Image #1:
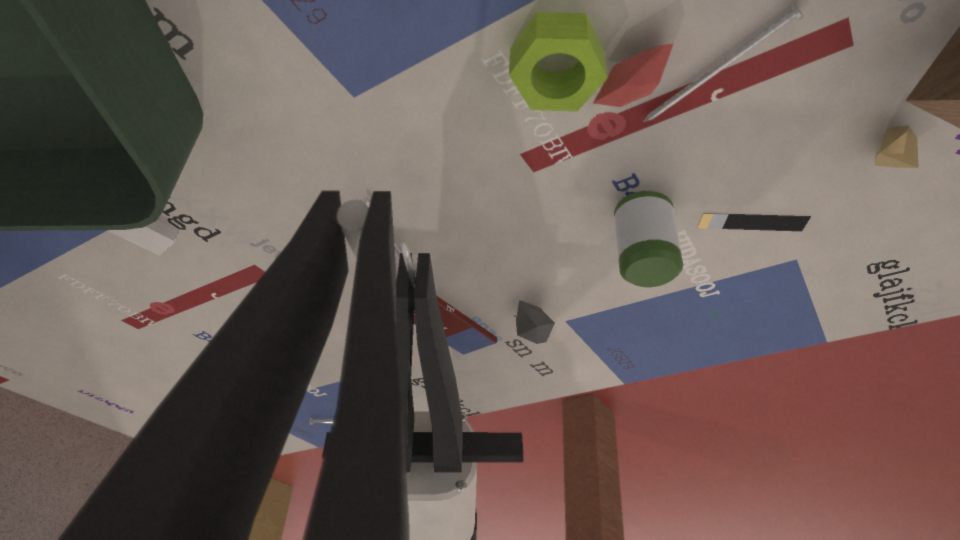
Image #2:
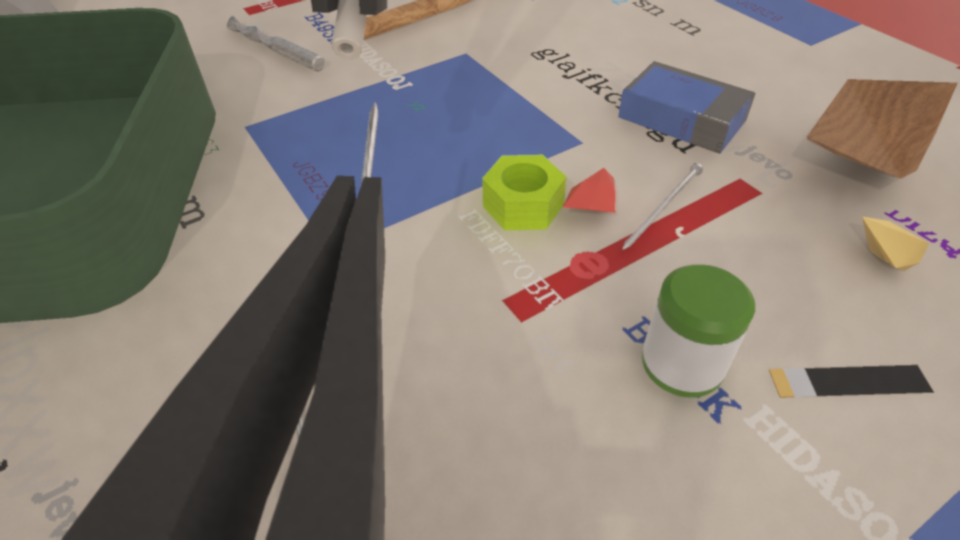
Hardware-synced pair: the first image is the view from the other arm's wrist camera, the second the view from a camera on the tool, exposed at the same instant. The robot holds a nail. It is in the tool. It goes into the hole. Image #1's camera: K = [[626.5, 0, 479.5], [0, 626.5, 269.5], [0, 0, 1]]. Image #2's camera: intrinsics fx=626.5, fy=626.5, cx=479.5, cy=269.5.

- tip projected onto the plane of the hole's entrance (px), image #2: (379, 69)
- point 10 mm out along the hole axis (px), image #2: (342, 78)
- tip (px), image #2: (375, 102)
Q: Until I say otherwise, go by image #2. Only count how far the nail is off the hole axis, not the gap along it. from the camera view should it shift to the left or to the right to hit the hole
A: to the left
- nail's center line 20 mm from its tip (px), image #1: (409, 263)
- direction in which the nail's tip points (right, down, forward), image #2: [0.03, -0.91, 0.42]
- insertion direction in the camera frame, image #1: [0.02, -0.31, -0.95]
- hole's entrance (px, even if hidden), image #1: (368, 250)
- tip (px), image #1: (403, 241)
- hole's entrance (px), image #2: (346, 49)
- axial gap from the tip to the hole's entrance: 11.6 mm
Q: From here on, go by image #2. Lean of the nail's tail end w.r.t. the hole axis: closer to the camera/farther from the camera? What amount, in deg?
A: 0.0°
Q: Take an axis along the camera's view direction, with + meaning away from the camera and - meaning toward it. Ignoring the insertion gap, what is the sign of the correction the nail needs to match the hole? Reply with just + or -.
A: -
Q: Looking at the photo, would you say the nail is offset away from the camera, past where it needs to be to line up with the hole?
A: Yes
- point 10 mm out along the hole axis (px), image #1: (373, 262)
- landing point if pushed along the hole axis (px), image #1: (399, 226)
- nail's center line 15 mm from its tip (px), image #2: (369, 148)
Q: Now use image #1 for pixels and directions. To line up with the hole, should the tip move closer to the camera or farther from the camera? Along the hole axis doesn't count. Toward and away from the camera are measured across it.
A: closer
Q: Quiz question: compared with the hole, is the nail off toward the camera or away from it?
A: Away from it
